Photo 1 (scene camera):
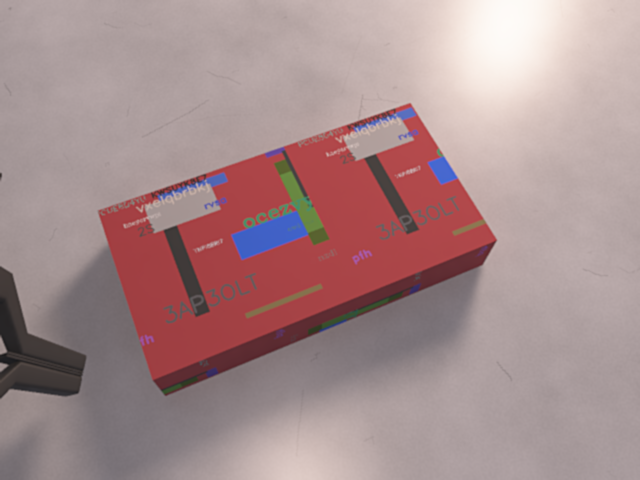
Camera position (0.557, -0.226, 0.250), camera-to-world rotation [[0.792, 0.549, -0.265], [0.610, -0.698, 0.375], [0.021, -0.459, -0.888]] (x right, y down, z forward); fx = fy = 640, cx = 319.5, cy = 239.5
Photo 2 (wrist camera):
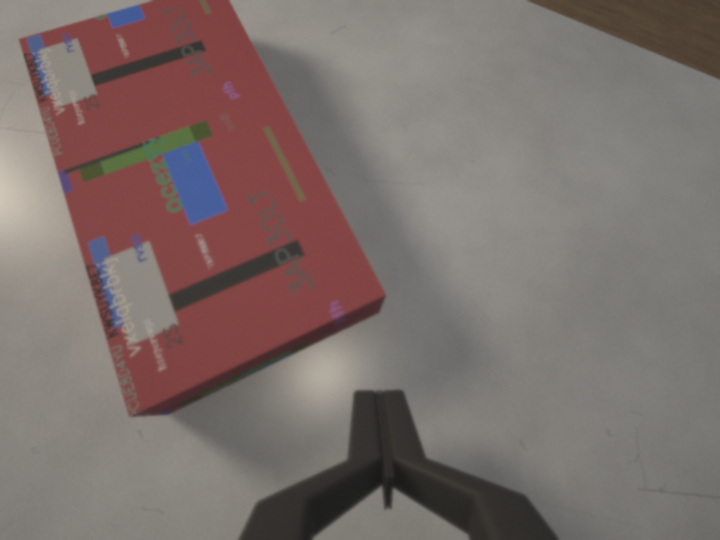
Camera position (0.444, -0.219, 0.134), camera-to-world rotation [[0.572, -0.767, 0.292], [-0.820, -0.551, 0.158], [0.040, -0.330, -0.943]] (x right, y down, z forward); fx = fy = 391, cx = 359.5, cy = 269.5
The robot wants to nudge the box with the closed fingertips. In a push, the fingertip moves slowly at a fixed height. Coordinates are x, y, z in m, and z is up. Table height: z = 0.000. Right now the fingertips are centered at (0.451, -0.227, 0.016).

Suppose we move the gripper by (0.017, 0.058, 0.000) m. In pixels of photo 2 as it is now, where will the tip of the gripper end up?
(259, 249)

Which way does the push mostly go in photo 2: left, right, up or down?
up

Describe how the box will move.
It slides along with almost no turn.

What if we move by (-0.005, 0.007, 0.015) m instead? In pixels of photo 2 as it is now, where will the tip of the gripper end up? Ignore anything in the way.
(350, 404)

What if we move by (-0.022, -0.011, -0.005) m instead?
(365, 497)

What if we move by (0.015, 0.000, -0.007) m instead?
(403, 362)

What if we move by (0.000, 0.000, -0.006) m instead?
(376, 404)

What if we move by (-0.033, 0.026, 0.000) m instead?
(230, 451)
